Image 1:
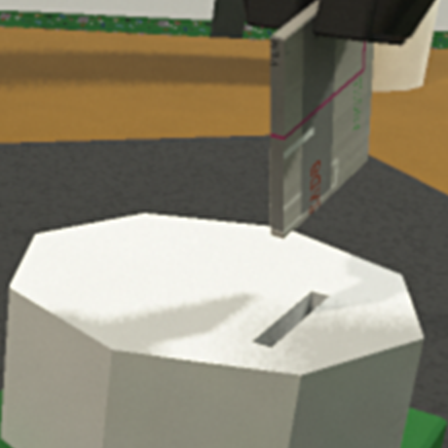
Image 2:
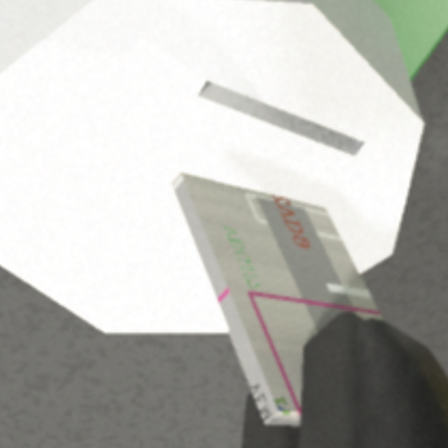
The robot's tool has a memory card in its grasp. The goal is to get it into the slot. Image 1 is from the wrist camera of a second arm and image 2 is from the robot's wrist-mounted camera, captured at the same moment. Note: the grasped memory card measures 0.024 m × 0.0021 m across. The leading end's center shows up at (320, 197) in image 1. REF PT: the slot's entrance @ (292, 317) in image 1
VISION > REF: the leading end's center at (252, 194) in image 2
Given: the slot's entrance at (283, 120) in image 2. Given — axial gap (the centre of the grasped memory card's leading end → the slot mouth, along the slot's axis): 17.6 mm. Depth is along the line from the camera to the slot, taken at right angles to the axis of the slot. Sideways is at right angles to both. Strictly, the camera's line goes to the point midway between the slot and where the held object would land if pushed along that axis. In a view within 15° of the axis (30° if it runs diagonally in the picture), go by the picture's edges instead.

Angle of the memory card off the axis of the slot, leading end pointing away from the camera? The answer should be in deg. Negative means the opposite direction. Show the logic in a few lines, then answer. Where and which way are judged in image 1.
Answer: If it were straight, the memory card would be seen about 73° from end-on
It's seen about 56° from end-on
Its rear end leans 73 - 56 = 17° closer to the camera, so its leading end points farther from the camera
Final answer: 17
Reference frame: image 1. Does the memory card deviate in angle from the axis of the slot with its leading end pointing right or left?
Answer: right
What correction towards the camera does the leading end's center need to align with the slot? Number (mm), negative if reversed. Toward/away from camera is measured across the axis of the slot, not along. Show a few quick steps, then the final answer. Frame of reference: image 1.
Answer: Image 1: leading end at (320, 197), slot at (292, 317)
Image 2: leading end at (252, 194), slot at (283, 120)
Let g be the gap along the axis, d the offset away from image 1's camera, and s the offset to the right in image 1
s ≈ 1.1 mm
In image 1 it looks 18.5 mm out along the axis: 0.92 g + 0.38 d = 18.5
In image 2 it looks -5.1 mm across the axis (right is positive): -0.95 d + 0.32 s = -5.1
Solving: g = 17.7 mm, d = 5.7 mm
Final answer: 5.7
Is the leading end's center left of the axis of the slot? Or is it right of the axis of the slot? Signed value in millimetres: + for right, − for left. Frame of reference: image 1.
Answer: 1.1
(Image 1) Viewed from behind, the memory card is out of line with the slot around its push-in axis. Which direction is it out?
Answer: Clockwise
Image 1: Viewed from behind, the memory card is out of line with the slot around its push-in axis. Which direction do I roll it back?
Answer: Counterclockwise
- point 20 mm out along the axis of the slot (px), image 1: (313, 192)
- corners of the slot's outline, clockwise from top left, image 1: (251, 342), (311, 290), (330, 295), (271, 348)
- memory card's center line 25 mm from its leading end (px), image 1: (324, 46)
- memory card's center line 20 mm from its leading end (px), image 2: (313, 328)
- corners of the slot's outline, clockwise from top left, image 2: (206, 79), (366, 142), (355, 157), (195, 96)
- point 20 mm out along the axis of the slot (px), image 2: (298, 219)
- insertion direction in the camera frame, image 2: [-0.13, -0.64, 0.76]
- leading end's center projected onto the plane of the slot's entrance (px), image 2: (244, 108)
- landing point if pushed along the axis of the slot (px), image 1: (302, 304)
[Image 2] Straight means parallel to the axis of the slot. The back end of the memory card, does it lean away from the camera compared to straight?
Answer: Yes
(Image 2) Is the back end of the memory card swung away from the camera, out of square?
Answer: Yes
